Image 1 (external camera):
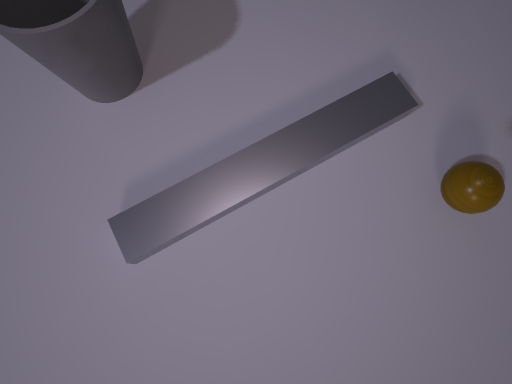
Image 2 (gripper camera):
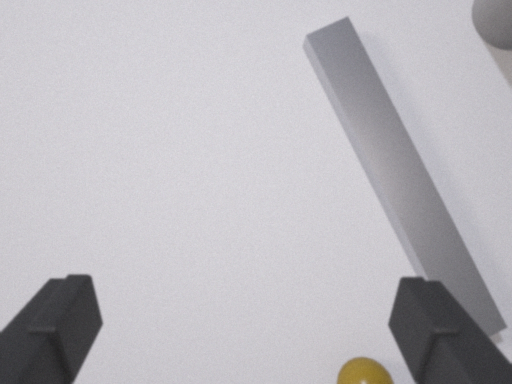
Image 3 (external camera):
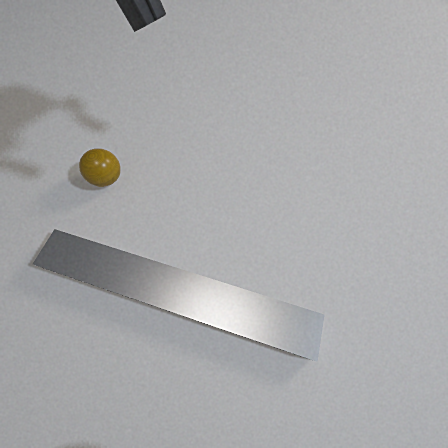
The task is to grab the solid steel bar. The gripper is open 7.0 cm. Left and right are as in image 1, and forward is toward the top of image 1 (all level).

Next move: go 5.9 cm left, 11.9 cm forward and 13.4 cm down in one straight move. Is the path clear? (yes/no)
yes
